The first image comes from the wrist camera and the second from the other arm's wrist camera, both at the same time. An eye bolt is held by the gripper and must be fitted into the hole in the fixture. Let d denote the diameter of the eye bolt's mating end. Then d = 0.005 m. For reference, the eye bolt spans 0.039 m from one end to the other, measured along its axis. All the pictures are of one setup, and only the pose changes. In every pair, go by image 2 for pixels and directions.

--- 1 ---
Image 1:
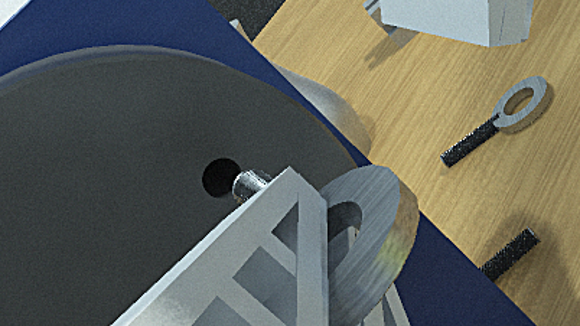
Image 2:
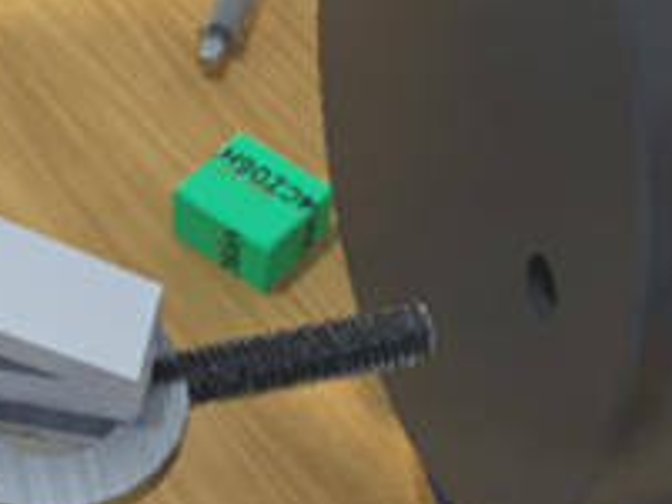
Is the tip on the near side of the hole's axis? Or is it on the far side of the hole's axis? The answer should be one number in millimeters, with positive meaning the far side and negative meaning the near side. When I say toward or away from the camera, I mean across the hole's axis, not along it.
-0.5

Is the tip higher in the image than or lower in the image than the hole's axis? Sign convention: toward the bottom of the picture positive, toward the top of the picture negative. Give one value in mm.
1.7

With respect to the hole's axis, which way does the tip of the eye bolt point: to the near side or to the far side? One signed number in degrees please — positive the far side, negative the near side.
-0.7

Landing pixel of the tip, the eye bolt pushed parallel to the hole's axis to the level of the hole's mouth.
(546, 308)

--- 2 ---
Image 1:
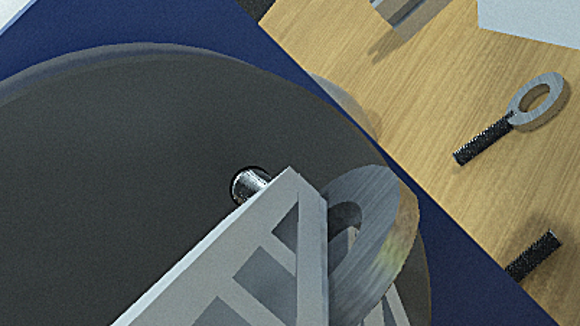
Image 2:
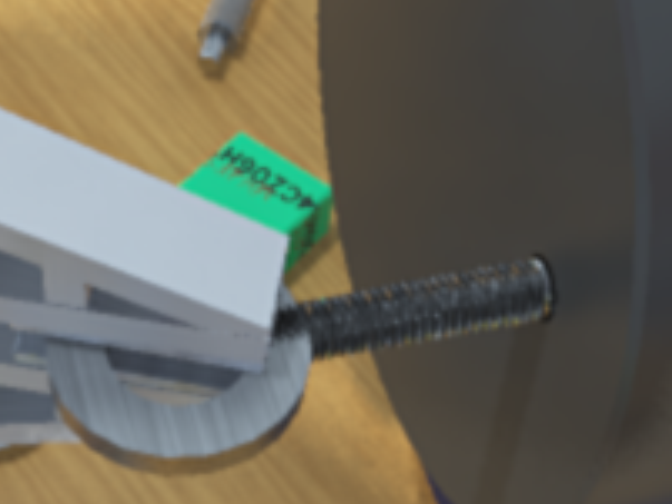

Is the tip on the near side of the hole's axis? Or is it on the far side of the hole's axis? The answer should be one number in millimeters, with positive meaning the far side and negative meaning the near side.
0.0

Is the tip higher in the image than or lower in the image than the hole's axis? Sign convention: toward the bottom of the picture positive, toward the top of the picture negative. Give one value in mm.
0.0

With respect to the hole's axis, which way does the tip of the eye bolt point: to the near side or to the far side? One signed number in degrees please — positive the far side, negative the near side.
0.0

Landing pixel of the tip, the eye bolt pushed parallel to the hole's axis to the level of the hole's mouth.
(540, 288)

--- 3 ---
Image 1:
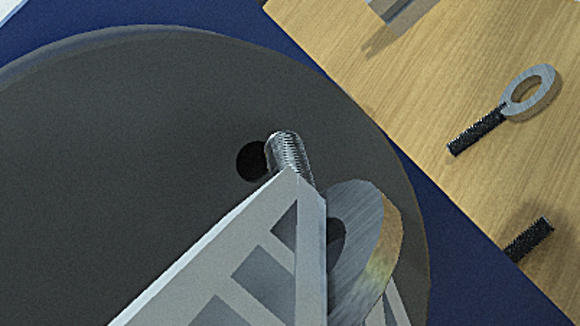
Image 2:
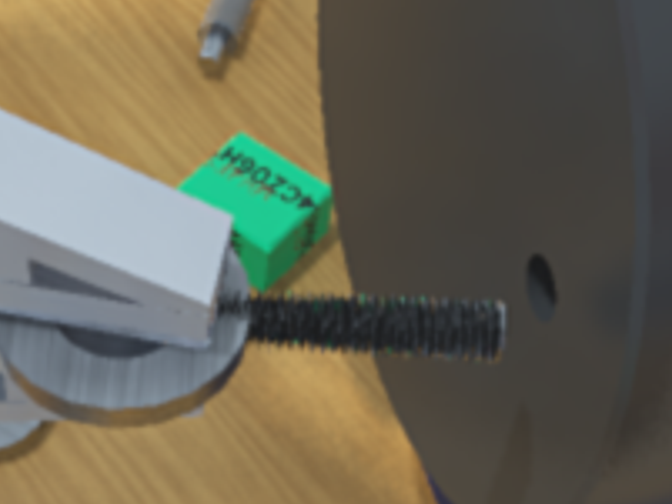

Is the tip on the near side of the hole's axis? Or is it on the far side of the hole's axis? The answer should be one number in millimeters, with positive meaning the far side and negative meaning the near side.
-2.1

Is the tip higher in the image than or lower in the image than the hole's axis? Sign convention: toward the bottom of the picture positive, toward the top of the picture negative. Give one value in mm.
2.7

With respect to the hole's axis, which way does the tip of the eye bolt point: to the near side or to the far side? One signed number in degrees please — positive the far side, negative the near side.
-10.8

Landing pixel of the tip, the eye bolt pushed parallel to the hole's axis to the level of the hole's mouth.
(557, 321)
